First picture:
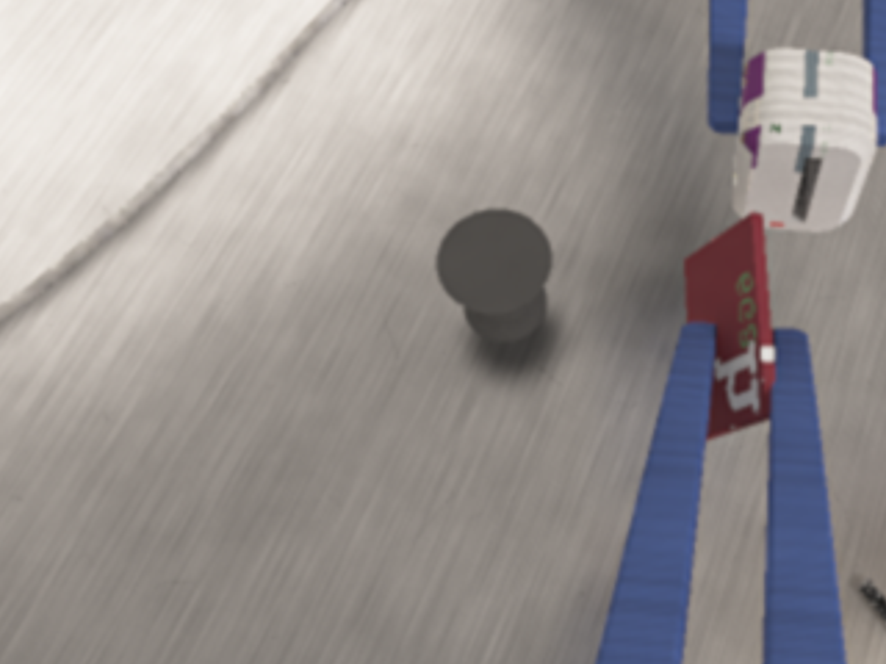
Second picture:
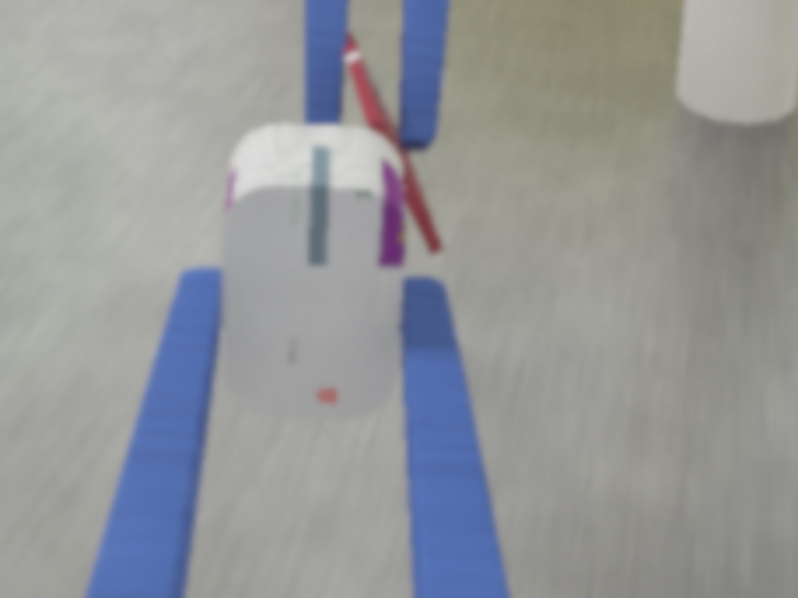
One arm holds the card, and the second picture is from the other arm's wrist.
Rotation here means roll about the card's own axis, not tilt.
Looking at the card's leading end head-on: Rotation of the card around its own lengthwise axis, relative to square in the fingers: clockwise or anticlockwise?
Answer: anticlockwise
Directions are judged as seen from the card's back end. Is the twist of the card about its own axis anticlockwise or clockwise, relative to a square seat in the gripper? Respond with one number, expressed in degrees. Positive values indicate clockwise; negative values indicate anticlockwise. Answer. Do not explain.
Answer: 29
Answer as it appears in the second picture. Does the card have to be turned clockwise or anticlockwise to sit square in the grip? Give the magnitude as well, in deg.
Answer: clockwise, 29 degrees
